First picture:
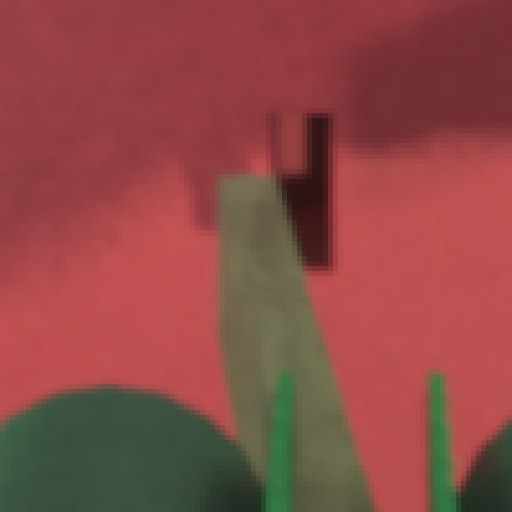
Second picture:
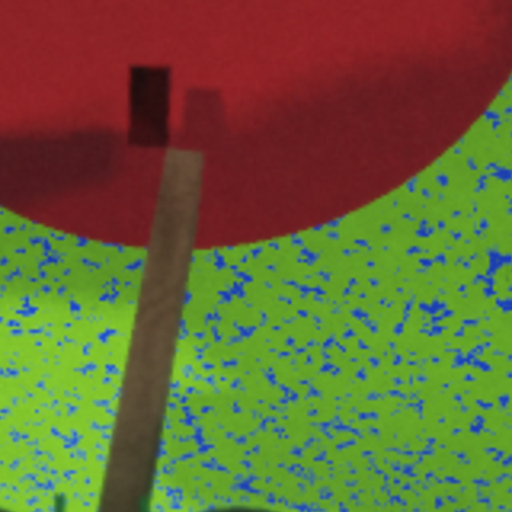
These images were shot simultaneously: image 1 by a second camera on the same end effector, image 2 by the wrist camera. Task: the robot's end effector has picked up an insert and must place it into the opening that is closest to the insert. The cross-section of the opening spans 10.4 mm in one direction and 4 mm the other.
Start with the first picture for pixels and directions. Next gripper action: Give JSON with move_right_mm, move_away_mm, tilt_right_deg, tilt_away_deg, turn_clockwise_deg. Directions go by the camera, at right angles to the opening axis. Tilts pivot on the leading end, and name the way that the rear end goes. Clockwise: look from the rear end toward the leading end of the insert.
{"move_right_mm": 3.1, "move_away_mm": -0.4, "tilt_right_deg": -8, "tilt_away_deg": 1, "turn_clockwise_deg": 0}
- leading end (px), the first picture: (245, 254)
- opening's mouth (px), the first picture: (301, 192)
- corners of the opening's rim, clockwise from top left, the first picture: (271, 114), (331, 114), (330, 270), (271, 270)
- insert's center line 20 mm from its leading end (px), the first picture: (278, 391)
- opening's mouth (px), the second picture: (149, 108)
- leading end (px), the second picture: (182, 189)
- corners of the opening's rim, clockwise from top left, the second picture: (130, 66), (172, 67), (166, 148), (128, 147)
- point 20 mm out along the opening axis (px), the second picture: (150, 251)
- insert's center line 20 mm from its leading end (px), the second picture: (154, 344)
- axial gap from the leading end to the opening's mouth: 11.7 mm
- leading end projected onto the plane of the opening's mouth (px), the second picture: (180, 109)
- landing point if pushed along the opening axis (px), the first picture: (254, 192)
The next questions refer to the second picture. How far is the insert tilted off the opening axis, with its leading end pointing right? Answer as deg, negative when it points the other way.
8
